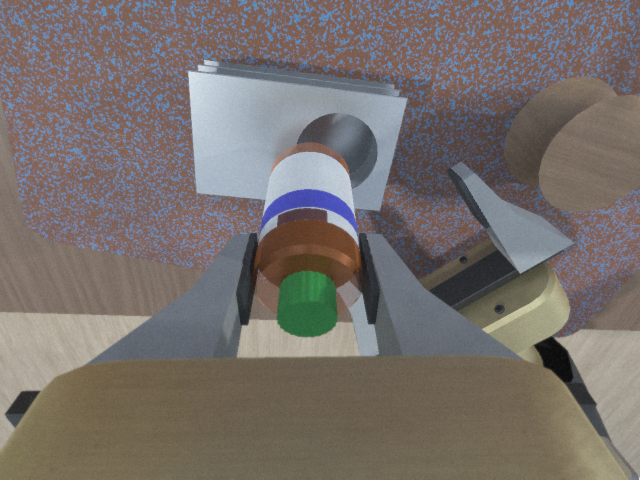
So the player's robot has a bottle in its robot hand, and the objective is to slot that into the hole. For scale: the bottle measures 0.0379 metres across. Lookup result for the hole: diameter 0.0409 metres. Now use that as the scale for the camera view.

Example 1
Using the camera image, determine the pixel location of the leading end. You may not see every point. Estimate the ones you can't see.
x=310, y=176

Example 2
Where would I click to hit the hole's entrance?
x=336, y=155

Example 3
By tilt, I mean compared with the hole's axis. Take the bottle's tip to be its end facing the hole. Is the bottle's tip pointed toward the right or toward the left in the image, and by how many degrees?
Toward the right, 2°

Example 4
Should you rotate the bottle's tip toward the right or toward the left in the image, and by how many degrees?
Toward the left, 2°

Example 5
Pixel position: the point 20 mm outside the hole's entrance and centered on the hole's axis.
x=339, y=171

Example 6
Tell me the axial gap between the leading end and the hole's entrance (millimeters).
9.1 mm

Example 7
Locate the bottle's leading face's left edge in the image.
x=275, y=179

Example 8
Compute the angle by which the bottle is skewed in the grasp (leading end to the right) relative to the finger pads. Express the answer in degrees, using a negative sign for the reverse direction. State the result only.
1

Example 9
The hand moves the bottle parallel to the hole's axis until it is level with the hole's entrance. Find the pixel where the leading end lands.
x=310, y=169

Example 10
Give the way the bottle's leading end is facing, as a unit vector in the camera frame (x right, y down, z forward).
[-0.01, -0.66, 0.75]

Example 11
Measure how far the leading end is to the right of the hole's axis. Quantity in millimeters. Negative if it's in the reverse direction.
-13.8

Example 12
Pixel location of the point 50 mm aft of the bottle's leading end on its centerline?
x=308, y=246

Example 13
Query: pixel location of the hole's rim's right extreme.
x=377, y=151

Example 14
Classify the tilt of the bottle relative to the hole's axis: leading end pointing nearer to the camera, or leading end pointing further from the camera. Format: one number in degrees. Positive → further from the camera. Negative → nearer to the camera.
-7

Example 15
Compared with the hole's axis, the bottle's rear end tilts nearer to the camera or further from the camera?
Further

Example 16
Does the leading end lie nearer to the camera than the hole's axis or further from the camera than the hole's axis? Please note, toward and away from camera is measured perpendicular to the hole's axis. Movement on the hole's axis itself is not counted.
Further

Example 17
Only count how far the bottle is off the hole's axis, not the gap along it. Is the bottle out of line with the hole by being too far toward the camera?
No

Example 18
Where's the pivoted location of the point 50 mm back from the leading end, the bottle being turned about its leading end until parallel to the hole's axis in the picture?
x=310, y=232

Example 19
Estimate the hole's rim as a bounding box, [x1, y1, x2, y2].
[295, 112, 377, 192]
